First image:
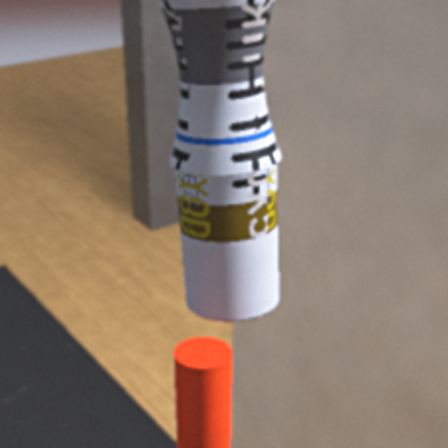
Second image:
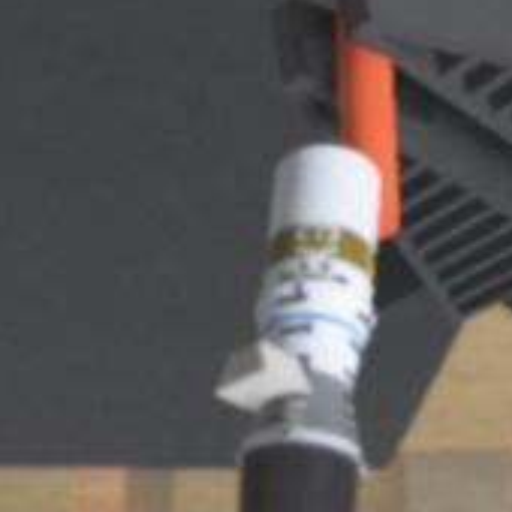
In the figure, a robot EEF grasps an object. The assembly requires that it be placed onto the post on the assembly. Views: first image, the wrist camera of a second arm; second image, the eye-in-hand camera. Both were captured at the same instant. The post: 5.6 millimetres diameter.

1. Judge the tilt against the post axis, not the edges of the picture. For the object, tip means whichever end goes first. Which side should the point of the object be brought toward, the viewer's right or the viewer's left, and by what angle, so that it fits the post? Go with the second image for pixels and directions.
The viewer's left, 5°
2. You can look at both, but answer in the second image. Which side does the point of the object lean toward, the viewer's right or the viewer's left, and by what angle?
The viewer's right, 5°
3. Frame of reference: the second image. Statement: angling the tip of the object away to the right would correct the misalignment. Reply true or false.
false
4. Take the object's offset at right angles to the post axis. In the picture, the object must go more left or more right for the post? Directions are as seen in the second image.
More right
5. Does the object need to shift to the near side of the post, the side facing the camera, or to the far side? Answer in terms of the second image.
far
